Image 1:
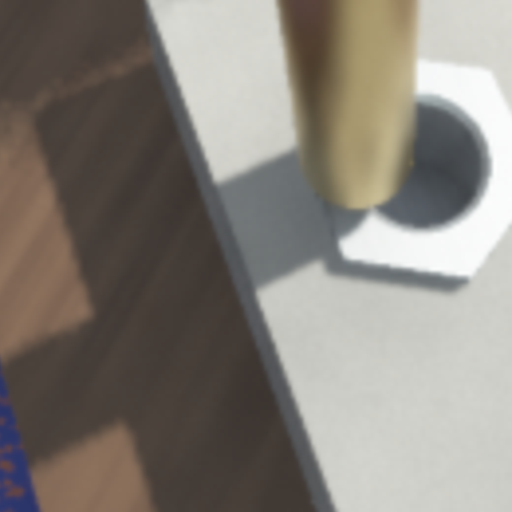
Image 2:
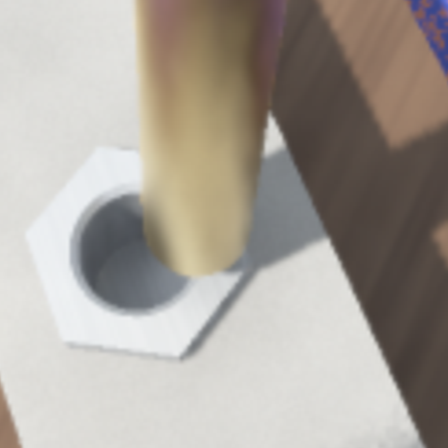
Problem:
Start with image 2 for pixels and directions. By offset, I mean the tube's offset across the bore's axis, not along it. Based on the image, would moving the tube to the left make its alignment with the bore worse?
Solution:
No
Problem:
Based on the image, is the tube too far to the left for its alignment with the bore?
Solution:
No
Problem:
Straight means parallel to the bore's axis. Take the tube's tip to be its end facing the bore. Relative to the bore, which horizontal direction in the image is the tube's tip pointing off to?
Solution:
Left
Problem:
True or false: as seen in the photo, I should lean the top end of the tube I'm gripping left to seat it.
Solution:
True
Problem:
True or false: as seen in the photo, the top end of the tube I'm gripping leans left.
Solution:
False
